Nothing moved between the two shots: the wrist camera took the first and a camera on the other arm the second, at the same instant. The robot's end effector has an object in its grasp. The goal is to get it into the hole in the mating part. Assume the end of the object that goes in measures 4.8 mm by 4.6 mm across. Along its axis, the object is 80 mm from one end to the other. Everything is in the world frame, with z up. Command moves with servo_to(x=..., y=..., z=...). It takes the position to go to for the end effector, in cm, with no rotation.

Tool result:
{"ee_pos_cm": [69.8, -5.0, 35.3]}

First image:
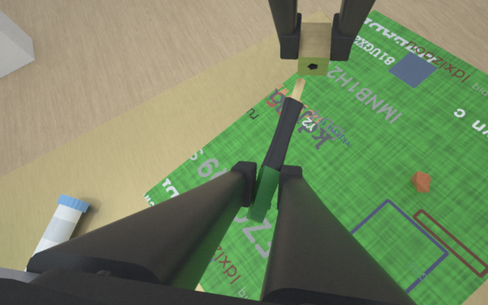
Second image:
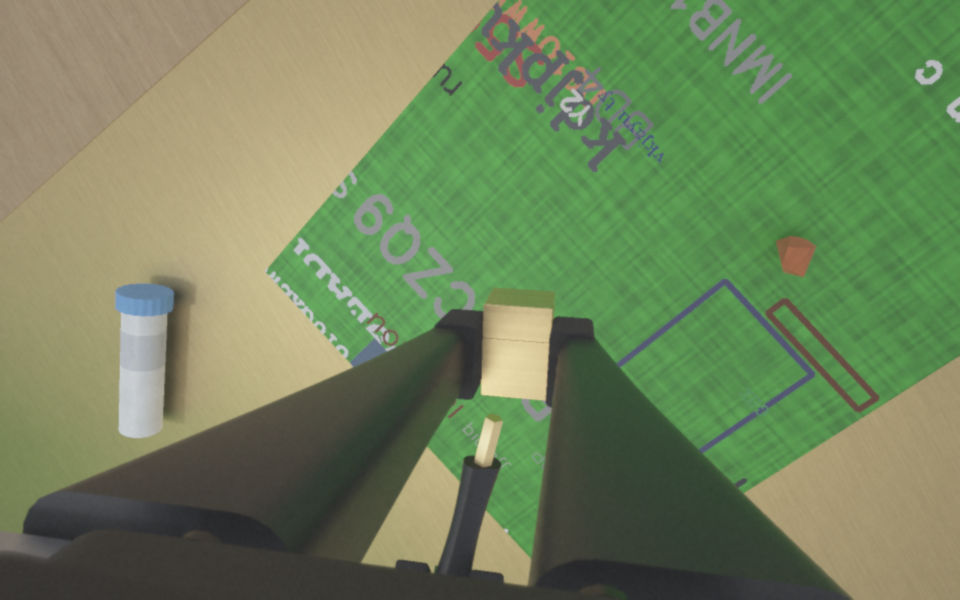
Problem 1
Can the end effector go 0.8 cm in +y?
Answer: servo_to(x=69.8, y=-4.2, z=35.3)
